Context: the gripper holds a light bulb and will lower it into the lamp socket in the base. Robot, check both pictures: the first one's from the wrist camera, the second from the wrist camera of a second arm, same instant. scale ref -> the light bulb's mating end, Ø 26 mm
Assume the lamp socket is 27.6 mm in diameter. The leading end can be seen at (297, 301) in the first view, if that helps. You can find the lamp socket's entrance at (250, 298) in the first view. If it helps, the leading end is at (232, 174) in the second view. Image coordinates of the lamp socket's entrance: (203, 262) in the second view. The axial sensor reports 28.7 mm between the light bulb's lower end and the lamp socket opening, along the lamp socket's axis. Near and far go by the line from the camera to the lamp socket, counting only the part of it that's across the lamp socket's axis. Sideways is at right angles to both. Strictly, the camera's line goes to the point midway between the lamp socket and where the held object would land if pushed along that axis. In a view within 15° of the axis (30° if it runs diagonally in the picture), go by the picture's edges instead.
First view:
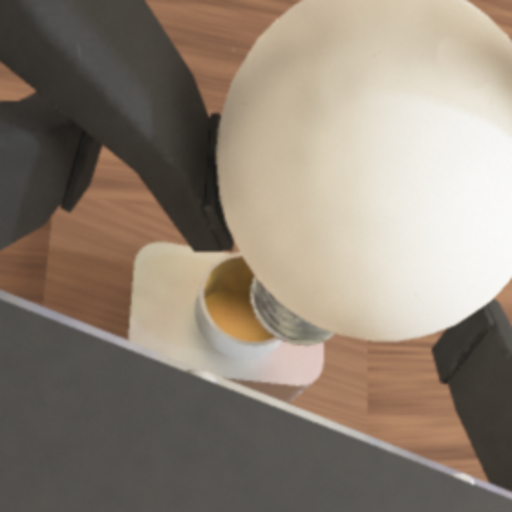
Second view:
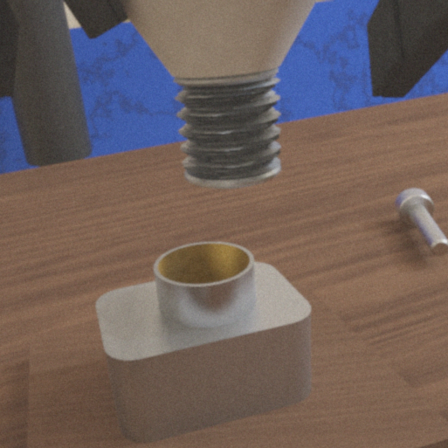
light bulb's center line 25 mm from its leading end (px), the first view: (325, 260)
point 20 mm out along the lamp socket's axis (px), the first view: (264, 271)
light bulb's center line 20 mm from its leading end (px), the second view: (227, 95)
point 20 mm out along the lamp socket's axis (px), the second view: (197, 198)
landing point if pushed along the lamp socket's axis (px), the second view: (238, 272)
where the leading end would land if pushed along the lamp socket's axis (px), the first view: (272, 336)

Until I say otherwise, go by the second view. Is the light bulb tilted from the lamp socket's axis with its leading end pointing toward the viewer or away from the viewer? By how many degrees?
0°

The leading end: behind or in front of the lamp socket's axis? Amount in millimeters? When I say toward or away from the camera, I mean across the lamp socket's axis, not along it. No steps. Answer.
9 mm in front

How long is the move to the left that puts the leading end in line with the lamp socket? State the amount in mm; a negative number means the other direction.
10

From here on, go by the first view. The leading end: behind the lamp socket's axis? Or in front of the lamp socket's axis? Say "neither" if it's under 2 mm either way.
in front

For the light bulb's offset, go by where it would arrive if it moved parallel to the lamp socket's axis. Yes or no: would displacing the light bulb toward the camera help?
No
